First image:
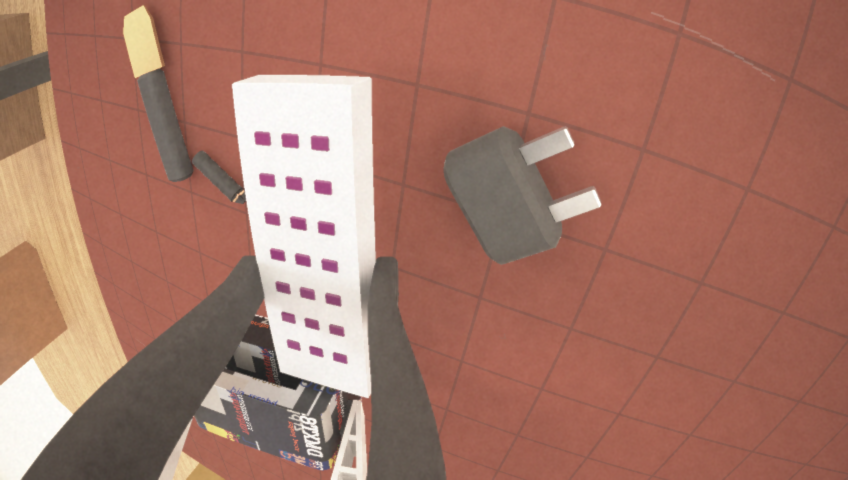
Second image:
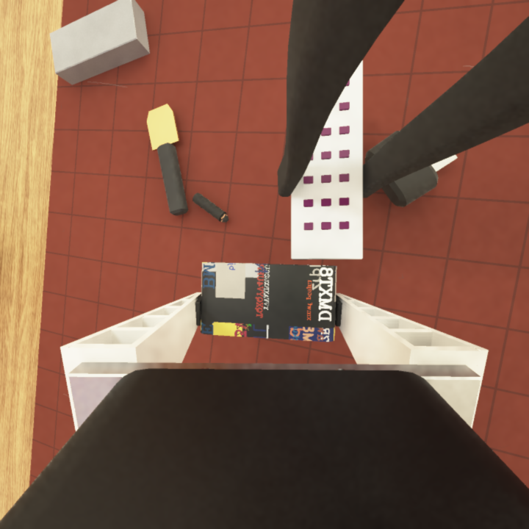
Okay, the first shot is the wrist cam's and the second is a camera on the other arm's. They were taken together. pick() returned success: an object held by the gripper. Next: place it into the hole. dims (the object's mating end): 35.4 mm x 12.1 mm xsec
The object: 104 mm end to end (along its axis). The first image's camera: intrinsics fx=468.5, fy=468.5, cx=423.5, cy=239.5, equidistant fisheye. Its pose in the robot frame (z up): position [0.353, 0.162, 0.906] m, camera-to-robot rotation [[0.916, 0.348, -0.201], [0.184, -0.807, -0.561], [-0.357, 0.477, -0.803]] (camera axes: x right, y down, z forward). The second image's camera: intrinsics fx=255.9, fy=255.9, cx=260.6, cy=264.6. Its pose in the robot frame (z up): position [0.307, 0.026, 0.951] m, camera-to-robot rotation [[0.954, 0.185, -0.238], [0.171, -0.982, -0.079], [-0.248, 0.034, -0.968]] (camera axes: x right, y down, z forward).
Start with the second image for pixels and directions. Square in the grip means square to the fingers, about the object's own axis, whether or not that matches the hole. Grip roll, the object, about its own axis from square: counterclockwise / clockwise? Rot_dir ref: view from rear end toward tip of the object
clockwise

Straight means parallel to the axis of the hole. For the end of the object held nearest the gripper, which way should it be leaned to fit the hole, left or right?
right

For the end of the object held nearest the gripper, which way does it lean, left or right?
left

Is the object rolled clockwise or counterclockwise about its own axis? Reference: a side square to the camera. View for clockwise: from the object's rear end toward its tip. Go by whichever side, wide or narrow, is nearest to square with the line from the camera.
counterclockwise

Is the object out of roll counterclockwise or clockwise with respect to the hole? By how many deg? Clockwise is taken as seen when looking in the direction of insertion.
3.6° clockwise
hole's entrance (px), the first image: (259, 362)
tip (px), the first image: (329, 374)
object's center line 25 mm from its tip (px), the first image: (322, 322)
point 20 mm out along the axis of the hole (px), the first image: (250, 323)
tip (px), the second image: (325, 259)
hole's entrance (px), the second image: (269, 263)
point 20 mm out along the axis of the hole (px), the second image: (270, 227)
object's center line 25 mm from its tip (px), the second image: (325, 212)
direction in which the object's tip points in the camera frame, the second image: [0.00, 1.00, 0.01]
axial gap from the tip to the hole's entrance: 3.3 mm
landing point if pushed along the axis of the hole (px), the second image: (325, 265)
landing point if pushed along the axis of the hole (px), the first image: (330, 380)

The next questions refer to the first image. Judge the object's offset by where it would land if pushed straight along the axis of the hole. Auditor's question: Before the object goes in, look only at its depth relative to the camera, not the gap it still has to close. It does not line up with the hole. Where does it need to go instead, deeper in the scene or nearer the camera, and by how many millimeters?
Deeper in the scene, 15.5 mm

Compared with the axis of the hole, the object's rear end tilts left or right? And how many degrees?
1.4° left

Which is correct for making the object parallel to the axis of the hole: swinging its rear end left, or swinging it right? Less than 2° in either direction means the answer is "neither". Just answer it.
neither
